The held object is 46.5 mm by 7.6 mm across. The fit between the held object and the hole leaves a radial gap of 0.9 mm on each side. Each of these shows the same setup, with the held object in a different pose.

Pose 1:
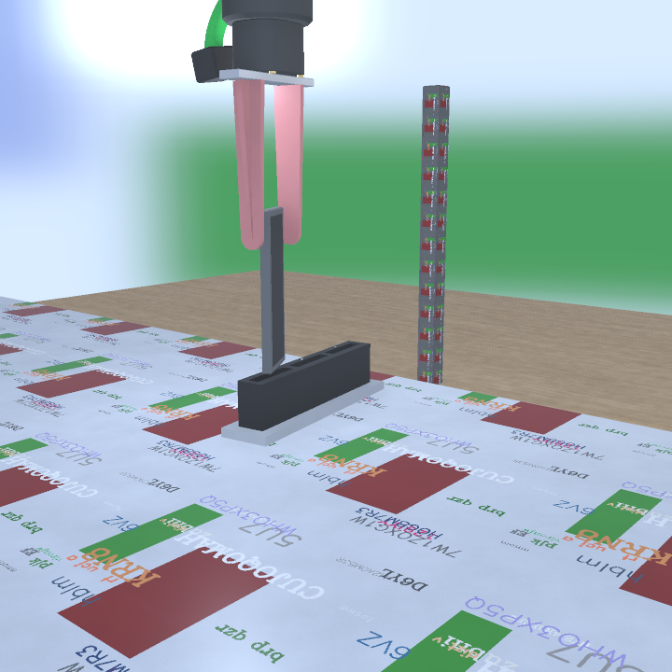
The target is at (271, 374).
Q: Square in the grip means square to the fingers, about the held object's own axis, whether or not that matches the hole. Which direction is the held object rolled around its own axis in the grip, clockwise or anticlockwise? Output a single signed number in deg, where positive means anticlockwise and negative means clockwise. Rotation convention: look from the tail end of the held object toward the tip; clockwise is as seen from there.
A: 24

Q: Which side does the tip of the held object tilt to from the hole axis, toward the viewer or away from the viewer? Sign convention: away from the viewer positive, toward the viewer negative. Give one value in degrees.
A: 0

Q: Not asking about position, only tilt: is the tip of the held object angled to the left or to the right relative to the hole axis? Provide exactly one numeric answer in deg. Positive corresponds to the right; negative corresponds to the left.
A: 0

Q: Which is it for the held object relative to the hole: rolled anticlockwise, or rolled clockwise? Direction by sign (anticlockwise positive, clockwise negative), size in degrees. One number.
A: 22

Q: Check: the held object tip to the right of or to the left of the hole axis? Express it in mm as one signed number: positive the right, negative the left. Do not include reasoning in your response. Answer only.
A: 2

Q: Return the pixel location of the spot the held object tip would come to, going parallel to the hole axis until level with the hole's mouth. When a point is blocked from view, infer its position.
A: (274, 373)

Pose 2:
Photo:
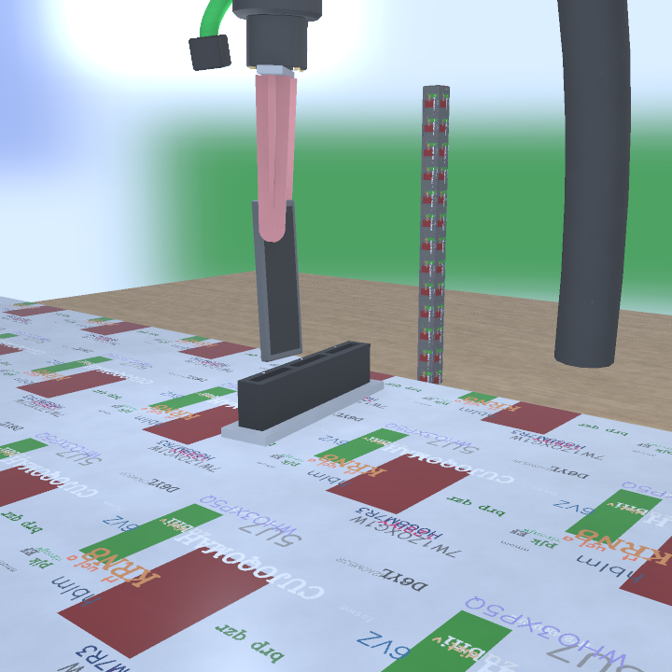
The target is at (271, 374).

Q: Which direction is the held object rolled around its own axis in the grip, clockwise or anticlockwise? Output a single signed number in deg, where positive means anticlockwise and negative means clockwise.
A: -31

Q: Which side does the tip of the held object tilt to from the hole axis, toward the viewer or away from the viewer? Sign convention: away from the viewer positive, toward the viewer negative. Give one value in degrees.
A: -5

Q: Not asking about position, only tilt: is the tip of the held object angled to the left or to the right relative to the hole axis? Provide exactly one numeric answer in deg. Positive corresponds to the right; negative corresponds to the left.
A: 2

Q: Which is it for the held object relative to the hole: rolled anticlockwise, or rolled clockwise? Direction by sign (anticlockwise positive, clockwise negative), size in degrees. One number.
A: -2

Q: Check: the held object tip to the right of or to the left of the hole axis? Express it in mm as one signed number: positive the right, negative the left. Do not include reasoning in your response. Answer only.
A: 9

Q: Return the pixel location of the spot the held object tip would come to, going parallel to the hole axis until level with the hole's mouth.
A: (282, 370)

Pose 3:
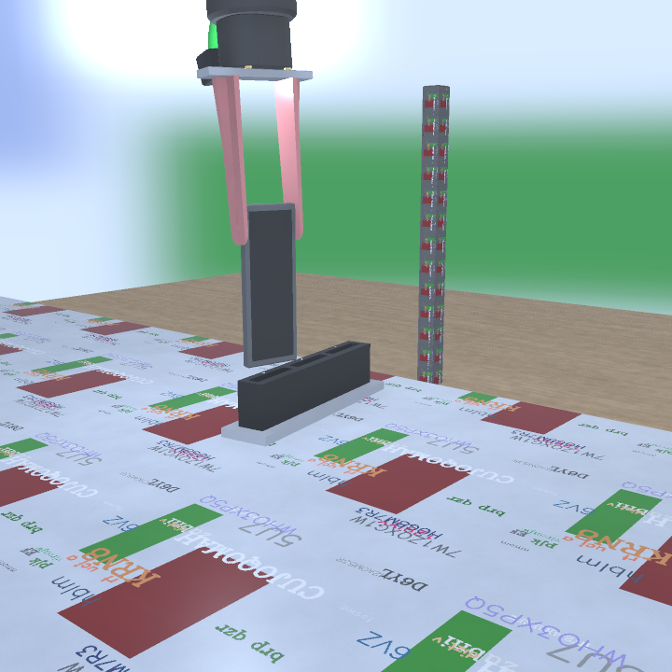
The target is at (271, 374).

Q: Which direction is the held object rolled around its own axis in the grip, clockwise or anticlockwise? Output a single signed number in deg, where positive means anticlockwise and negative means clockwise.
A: 0

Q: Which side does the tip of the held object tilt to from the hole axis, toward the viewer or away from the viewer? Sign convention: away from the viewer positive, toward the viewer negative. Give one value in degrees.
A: 0

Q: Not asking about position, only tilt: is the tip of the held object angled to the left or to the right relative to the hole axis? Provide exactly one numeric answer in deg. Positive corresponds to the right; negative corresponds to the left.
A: 0

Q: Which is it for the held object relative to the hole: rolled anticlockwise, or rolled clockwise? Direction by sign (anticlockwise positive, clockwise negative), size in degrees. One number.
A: -21

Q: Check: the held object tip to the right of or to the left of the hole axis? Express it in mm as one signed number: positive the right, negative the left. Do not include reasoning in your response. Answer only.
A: 0

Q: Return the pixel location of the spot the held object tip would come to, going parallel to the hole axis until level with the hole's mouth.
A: (271, 374)

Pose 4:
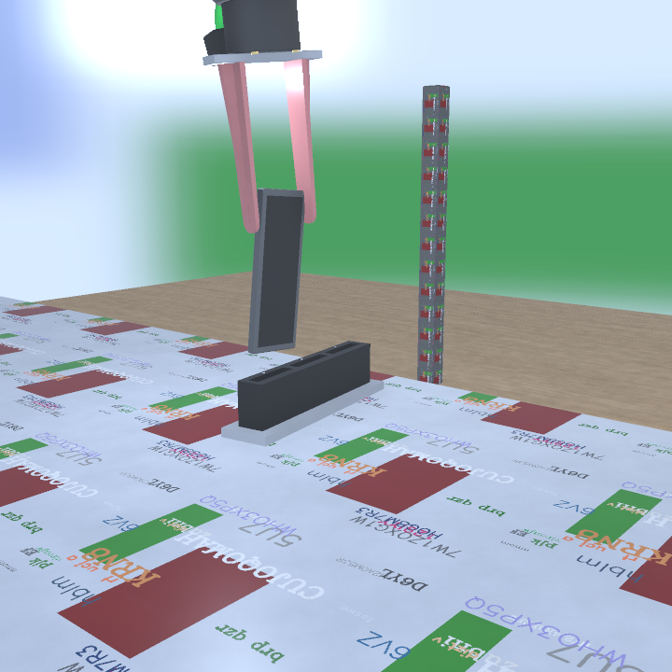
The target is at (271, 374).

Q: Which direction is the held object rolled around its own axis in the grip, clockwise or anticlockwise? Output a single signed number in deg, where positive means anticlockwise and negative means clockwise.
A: 14

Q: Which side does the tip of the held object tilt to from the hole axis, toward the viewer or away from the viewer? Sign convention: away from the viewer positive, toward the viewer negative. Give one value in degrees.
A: -1

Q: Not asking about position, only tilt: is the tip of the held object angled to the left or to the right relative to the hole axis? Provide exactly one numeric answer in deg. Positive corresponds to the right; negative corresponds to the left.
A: -5

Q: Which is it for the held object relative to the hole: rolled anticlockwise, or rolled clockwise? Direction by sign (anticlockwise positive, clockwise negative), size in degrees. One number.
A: -10

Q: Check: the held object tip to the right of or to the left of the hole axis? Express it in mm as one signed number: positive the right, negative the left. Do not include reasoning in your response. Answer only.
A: 1

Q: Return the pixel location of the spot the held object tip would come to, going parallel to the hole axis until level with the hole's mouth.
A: (272, 375)

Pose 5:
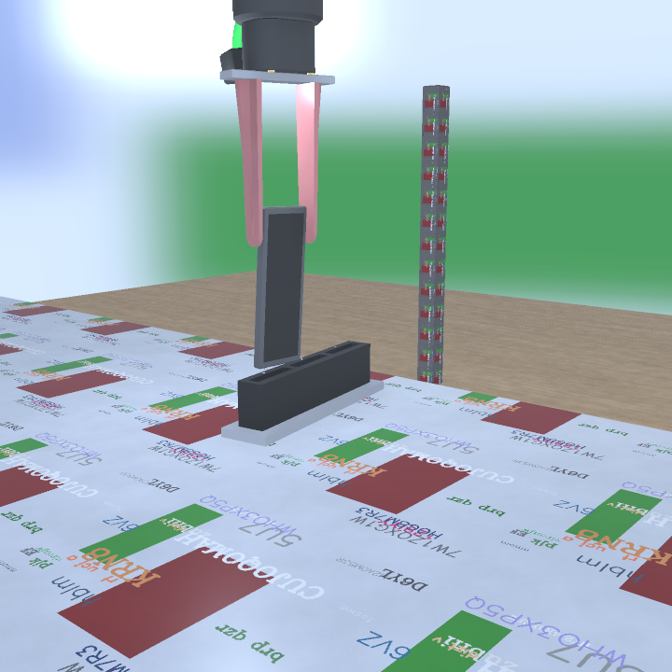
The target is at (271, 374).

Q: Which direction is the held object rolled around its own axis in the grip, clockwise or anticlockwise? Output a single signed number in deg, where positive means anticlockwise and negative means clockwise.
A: 13

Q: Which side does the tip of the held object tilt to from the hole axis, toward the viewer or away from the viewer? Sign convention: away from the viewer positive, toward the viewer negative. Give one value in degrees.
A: 1

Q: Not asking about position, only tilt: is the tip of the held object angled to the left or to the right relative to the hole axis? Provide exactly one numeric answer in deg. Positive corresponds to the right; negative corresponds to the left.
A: -3

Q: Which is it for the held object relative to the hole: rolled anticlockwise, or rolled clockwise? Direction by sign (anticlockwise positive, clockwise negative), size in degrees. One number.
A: -10

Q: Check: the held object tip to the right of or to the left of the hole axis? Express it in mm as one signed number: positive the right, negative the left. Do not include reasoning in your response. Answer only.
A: 5

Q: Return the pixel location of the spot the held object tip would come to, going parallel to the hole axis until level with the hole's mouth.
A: (277, 371)

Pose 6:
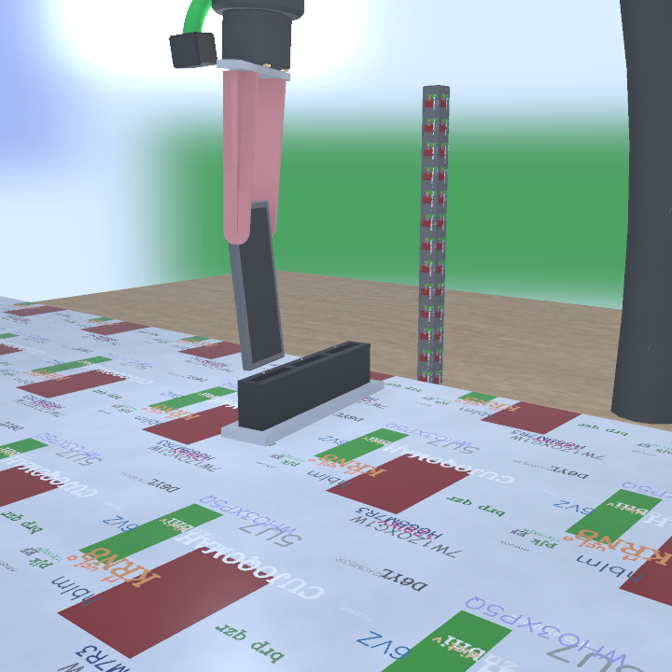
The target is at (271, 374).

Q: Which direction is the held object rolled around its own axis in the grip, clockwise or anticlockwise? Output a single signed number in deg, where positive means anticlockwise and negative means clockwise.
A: -13

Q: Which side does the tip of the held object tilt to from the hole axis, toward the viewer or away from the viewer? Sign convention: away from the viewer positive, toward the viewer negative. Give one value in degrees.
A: -1

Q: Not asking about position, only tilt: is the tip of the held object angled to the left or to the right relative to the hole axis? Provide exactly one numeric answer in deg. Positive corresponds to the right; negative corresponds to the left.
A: 5

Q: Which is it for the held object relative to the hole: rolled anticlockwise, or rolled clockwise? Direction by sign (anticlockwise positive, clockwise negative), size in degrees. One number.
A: 0

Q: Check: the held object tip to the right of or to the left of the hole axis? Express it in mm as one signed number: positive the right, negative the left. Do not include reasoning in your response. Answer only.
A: -5

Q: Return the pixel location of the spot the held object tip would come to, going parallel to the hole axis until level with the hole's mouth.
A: (264, 376)

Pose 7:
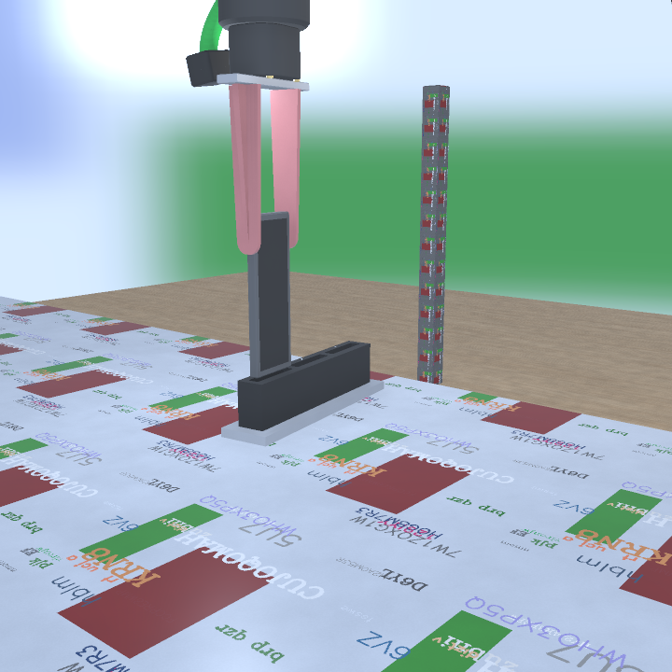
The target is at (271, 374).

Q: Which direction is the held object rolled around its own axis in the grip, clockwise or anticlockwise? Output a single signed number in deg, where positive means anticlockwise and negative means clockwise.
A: 0

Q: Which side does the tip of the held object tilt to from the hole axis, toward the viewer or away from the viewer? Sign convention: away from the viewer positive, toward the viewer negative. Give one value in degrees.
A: 0

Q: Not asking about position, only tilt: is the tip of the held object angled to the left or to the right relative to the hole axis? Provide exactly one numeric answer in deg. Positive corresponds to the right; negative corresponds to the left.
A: 0

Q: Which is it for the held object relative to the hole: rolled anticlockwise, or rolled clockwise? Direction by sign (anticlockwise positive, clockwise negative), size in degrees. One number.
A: 0

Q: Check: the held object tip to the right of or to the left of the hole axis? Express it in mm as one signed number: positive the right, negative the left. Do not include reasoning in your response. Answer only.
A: 0

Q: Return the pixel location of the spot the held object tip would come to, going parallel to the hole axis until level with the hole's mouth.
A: (271, 374)

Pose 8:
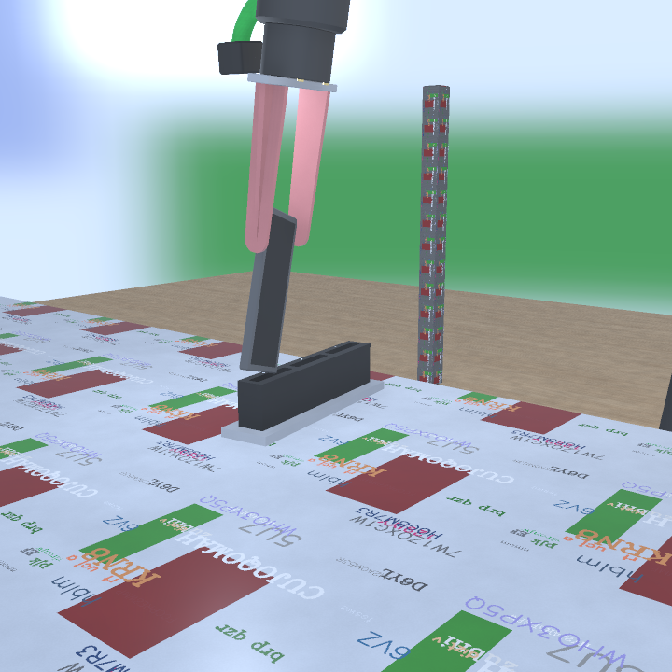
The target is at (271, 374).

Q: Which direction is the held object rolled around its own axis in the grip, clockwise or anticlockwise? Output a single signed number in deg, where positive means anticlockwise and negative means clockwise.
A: 6

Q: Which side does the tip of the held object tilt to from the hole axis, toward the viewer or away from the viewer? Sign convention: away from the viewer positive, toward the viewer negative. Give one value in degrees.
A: -14

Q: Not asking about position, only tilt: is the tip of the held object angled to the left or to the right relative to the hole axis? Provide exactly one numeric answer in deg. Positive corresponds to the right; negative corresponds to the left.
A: -9

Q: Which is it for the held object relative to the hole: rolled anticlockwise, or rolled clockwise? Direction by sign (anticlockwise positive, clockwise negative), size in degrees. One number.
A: 6

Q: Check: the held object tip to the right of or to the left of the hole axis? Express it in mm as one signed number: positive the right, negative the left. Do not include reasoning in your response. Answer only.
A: -10

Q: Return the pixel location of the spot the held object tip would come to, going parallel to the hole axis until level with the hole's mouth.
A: (258, 380)
